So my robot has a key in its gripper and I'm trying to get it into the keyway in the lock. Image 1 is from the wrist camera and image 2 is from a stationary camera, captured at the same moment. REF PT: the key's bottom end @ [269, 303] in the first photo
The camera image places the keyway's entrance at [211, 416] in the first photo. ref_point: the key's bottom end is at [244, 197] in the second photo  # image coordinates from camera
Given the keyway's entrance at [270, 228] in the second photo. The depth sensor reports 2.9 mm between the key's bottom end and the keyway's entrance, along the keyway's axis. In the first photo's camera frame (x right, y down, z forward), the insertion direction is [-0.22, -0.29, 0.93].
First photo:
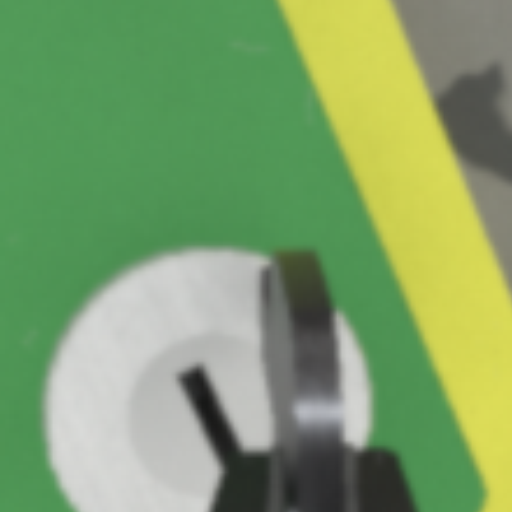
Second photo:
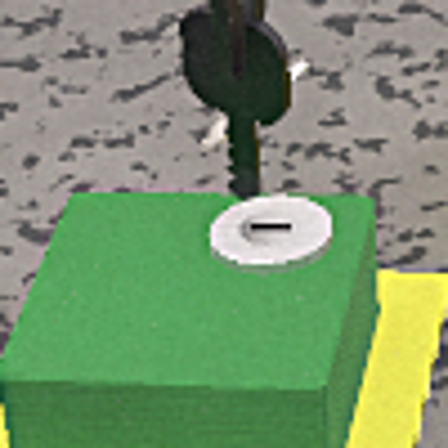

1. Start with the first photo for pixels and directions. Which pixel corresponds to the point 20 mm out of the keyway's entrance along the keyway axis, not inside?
[251, 475]
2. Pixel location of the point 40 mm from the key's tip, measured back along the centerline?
[307, 475]
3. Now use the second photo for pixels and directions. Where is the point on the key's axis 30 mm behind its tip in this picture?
[237, 95]
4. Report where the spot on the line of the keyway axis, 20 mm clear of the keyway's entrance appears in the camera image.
[264, 153]
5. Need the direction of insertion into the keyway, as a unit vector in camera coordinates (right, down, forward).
[0.13, 0.73, 0.67]
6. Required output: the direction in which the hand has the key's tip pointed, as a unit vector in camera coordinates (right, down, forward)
[0.11, 0.61, 0.78]
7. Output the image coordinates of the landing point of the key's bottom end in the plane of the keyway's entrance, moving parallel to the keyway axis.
[245, 207]
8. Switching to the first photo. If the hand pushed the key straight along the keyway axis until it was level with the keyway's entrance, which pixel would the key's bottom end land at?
[263, 297]
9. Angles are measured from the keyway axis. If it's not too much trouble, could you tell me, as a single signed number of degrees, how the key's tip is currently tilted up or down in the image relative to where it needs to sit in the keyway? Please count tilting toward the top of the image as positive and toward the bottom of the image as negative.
+6°
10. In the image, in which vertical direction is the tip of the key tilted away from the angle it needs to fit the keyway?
Up
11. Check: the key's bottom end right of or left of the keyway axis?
right
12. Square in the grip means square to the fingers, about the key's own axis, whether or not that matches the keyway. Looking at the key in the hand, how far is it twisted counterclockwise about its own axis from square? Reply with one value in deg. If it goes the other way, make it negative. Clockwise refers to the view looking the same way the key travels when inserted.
0
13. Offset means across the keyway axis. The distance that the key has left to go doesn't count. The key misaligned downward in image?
No
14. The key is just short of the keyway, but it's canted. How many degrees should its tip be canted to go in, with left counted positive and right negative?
+7°
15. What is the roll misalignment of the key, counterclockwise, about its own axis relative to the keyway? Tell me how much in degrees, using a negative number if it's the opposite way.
-22
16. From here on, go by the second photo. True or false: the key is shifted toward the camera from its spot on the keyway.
False
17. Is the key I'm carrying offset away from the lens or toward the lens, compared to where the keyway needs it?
It's offset away from the lens.
